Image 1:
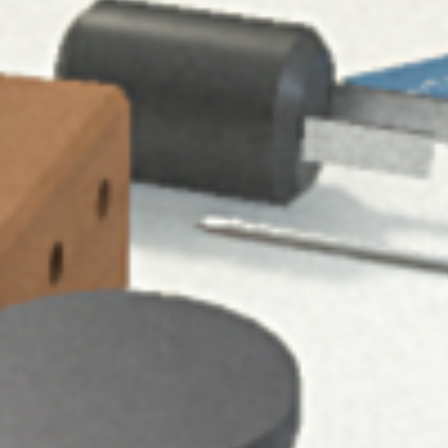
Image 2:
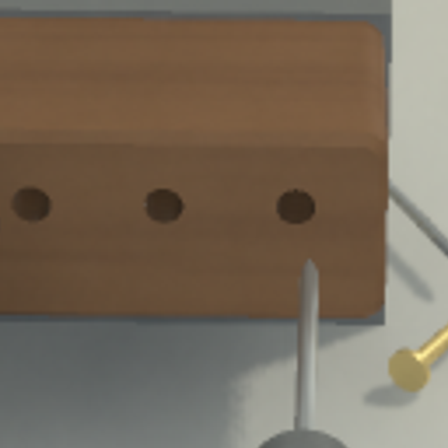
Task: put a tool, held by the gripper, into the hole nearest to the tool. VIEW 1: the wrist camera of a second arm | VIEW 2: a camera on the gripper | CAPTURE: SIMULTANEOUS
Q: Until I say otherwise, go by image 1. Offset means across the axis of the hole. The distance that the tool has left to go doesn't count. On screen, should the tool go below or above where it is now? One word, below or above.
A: above

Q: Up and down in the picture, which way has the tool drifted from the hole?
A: Down

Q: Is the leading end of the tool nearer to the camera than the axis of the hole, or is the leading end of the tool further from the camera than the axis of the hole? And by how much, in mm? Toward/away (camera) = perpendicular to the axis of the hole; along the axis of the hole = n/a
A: 2.5 mm further

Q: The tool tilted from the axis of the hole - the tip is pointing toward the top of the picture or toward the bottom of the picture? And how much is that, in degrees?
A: 2 deg up
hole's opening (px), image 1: [103, 200]
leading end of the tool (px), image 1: [191, 222]
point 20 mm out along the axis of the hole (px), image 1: [293, 224]
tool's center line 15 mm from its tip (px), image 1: [333, 247]
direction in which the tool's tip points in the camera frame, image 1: [-0.97, -0.18, 0.17]
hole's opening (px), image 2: [295, 207]
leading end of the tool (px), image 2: [309, 259]
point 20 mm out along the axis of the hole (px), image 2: [291, 291]
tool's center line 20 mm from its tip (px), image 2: [306, 357]
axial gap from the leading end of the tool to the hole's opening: 8.9 mm
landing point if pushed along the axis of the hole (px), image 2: [310, 223]
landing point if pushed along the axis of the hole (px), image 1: [108, 211]

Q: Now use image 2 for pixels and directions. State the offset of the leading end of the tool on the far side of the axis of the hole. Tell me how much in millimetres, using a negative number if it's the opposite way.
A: 2.1

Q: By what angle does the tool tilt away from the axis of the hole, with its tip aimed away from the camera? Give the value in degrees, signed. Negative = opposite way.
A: -2

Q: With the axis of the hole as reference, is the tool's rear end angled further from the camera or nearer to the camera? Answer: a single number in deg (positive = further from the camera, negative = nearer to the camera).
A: 2
